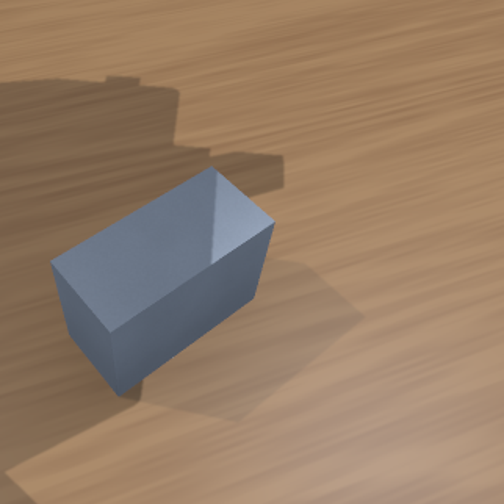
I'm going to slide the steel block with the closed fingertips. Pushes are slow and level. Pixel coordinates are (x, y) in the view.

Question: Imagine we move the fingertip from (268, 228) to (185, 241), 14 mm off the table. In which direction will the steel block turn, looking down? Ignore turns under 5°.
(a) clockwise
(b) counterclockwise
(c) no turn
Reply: b
